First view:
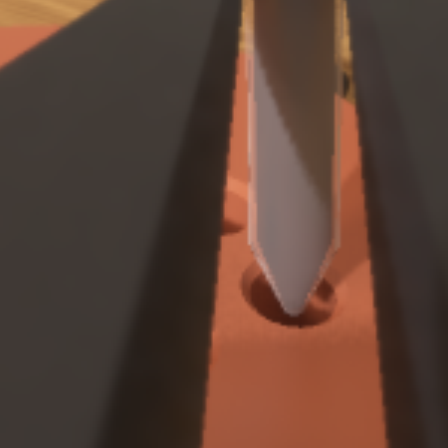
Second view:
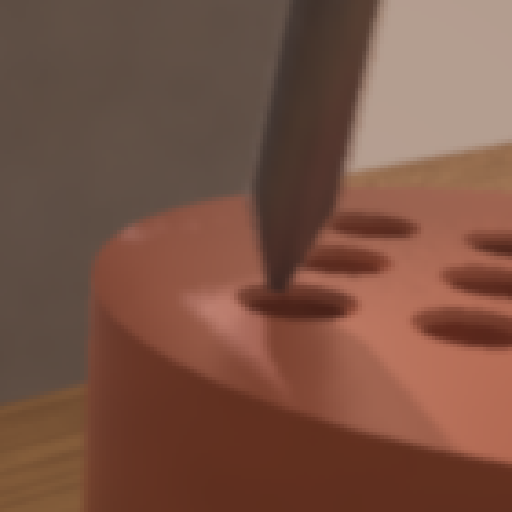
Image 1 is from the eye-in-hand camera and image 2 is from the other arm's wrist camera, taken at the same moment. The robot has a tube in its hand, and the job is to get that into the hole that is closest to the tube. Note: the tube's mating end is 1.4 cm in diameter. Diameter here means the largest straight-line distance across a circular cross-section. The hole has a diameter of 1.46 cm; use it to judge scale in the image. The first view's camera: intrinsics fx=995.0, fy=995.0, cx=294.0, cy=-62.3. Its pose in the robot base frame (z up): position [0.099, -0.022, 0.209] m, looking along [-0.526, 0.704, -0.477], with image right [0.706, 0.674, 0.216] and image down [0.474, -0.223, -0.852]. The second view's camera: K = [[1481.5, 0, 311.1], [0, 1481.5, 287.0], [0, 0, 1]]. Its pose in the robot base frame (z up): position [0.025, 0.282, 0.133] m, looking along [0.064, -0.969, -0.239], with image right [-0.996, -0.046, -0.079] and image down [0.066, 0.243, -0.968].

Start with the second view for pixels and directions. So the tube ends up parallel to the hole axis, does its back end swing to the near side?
yes
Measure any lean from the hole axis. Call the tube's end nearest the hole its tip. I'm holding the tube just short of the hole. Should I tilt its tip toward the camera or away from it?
Away from the camera.
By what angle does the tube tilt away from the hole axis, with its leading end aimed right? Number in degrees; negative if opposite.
-7
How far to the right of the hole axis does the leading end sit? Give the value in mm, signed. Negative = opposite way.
-3.2
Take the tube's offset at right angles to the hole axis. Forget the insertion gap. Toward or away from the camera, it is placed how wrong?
Too far away from the camera
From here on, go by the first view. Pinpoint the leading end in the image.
(294, 307)
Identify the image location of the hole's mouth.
(294, 287)
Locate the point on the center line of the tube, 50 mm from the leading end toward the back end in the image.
(294, 22)
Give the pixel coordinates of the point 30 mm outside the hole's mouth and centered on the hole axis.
(317, 133)
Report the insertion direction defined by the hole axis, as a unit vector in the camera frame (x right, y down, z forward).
[-0.12, 0.92, 0.36]
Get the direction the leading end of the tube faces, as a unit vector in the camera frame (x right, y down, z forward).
[0.00, 0.95, 0.33]
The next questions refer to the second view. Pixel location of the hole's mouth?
(297, 300)
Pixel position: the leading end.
(275, 289)
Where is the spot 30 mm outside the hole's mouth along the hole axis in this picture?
(314, 89)
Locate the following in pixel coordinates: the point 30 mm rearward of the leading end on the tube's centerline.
(317, 82)
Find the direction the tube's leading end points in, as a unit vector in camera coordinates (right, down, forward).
[-0.20, 0.95, 0.23]
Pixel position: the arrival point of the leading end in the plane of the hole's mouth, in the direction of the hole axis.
(275, 291)
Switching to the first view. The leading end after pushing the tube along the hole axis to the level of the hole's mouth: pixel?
(294, 309)
